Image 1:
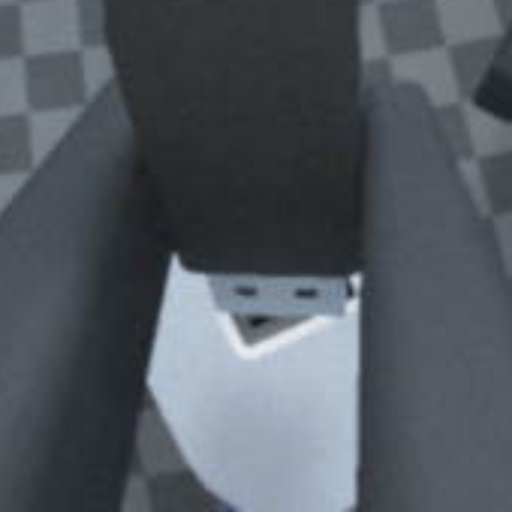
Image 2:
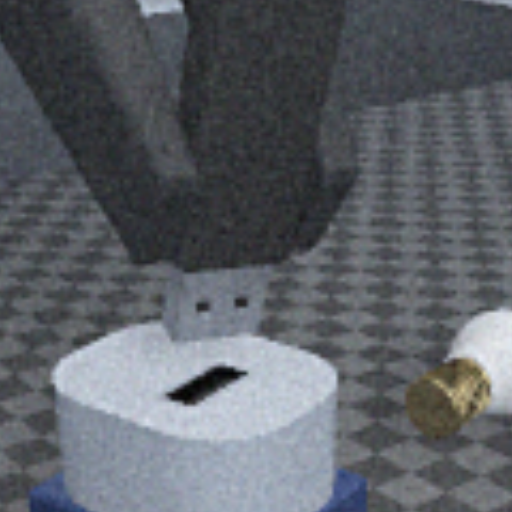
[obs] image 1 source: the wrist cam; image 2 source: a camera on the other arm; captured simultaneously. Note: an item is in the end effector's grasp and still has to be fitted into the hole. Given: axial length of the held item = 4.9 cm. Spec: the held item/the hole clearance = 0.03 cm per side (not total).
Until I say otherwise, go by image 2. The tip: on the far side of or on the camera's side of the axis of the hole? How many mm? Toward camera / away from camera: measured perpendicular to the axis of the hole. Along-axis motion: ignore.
far side, 0.6 mm
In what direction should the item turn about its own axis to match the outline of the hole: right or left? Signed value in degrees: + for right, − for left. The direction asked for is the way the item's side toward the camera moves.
+29
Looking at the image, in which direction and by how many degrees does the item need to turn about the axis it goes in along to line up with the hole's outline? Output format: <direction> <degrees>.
counterclockwise 29
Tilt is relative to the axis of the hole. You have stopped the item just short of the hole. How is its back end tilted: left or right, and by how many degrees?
Right, 10°
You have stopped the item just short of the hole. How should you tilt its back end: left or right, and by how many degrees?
Left, 10°
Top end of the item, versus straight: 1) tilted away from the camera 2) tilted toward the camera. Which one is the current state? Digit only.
2
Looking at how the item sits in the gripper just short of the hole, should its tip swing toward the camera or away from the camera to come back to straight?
Its tip should swing 14° toward the camera.
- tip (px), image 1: (282, 295)
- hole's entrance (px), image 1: (291, 301)
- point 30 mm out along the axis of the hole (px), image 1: (288, 255)
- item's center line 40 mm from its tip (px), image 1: (238, 37)
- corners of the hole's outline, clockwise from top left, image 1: (223, 305), (335, 252), (359, 296), (246, 349)
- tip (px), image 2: (209, 329)
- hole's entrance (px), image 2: (206, 384)
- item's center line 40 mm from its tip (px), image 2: (265, 25)
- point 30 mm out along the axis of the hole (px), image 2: (198, 156)
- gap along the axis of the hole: 7.7 mm
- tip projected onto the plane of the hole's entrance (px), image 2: (211, 382)
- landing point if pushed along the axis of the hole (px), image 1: (283, 304)
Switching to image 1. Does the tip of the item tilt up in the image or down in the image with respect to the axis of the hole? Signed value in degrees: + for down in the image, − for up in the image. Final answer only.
+17
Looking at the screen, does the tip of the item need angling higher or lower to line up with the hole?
Higher
